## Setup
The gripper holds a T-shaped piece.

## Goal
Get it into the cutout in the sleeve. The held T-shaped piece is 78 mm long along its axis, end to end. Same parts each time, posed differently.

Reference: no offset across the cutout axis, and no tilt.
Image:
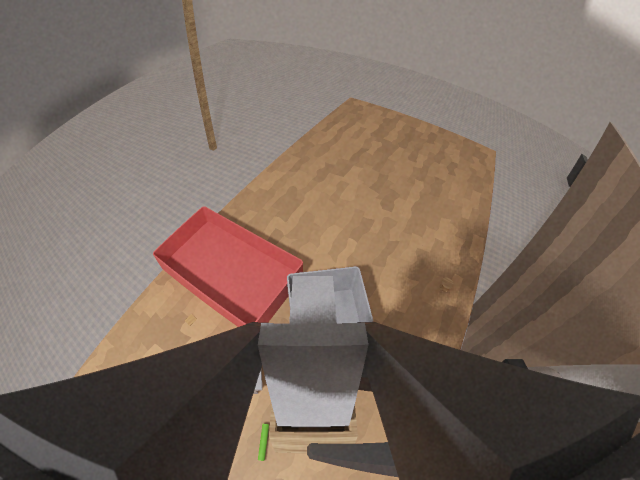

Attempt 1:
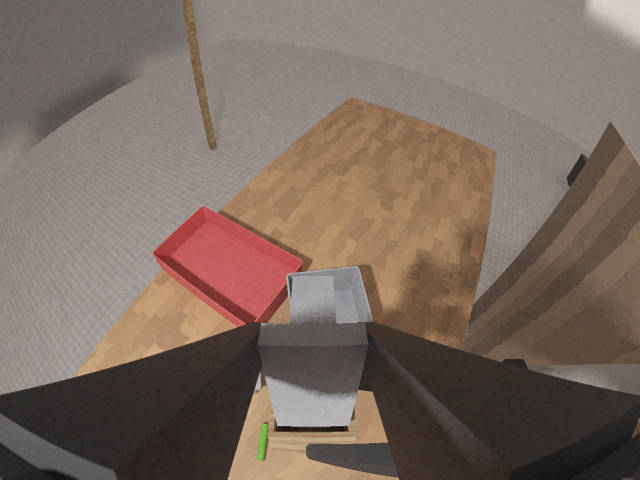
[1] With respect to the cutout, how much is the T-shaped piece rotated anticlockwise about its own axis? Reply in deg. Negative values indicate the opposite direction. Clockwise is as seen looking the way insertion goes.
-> 0
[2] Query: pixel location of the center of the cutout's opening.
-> [312, 400]
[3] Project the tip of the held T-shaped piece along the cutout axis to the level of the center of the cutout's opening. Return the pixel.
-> [313, 399]
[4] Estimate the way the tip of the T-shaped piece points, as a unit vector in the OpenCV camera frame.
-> [0.00, 0.84, 0.54]
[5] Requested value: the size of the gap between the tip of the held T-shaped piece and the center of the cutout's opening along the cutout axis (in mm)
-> 4.0

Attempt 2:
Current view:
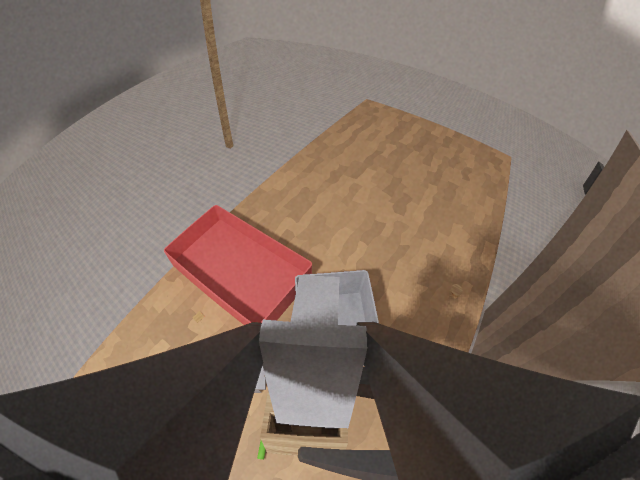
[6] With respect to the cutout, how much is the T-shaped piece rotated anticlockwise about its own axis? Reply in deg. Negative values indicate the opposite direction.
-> -2
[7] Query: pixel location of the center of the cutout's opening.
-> [306, 404]
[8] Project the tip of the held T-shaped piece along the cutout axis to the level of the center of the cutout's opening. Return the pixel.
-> [315, 402]
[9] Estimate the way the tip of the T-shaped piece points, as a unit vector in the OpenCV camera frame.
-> [0.00, 0.84, 0.54]
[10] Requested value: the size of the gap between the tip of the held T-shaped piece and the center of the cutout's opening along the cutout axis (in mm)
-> 8.1

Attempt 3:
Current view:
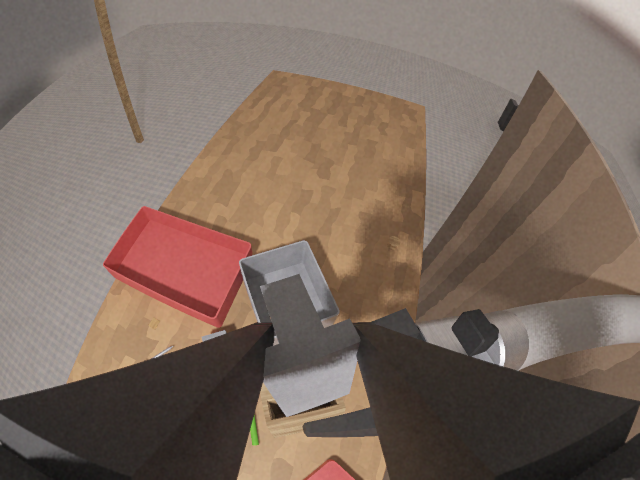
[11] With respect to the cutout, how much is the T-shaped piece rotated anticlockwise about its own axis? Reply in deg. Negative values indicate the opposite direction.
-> 6
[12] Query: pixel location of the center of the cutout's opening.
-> [297, 383]
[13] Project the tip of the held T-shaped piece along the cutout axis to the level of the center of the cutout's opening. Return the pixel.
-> [307, 384]
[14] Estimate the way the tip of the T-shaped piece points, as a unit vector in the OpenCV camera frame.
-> [0.05, 0.70, 0.72]
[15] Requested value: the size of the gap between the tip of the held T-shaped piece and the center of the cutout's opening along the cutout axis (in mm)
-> 11.6

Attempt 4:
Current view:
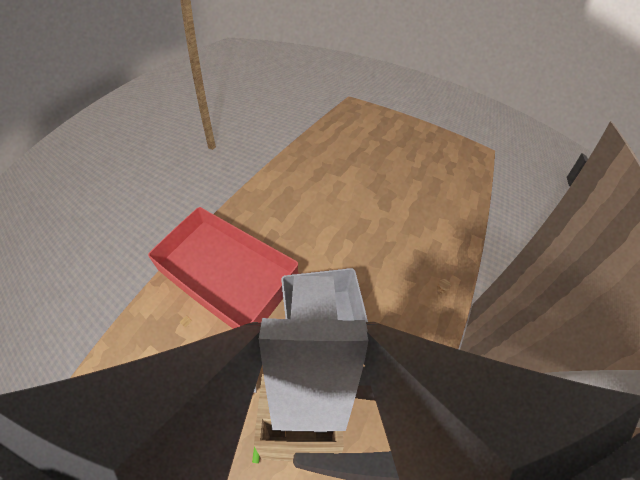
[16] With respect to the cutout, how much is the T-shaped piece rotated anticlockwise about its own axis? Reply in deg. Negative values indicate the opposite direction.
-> 0
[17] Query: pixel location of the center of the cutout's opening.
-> [299, 409]
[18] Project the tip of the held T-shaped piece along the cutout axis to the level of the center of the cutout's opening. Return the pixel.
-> [309, 405]
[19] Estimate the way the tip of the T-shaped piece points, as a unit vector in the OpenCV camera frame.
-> [-0.03, 0.87, 0.48]
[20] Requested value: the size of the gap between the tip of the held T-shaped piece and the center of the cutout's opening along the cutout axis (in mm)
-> 6.2

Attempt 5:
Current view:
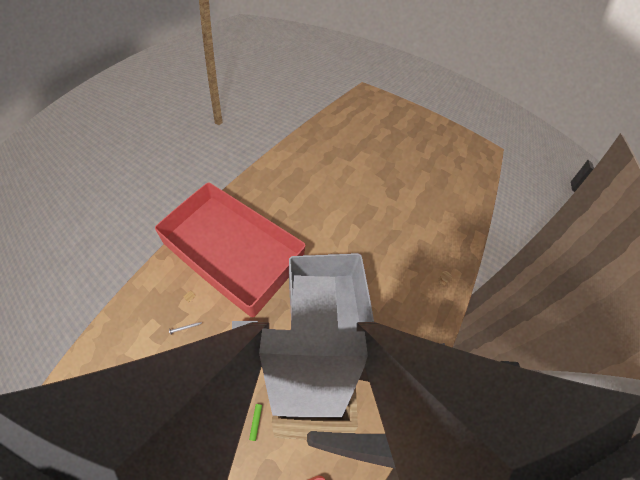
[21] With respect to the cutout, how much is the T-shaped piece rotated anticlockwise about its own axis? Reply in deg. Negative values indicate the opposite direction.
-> 2
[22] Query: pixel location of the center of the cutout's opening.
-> [316, 389]
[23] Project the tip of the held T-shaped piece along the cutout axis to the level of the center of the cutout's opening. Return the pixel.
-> [307, 389]
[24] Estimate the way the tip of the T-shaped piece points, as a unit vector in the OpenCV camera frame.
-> [-0.05, 0.77, 0.64]
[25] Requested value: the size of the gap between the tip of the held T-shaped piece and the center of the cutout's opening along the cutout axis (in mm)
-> 4.2

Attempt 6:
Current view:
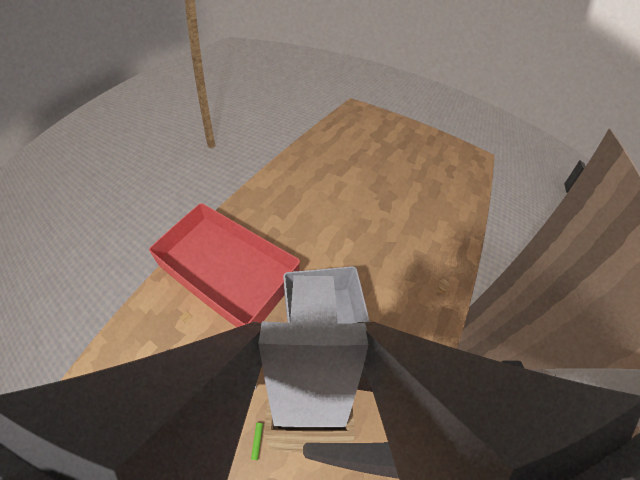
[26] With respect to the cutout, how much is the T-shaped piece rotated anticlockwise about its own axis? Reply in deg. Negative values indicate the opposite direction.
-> 0
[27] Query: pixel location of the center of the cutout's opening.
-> [310, 398]
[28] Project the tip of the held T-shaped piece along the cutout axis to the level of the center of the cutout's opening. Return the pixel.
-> [310, 398]
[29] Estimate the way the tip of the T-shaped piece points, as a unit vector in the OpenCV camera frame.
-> [-0.02, 0.85, 0.53]
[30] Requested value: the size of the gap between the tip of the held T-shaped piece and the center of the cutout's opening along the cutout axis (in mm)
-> 2.1
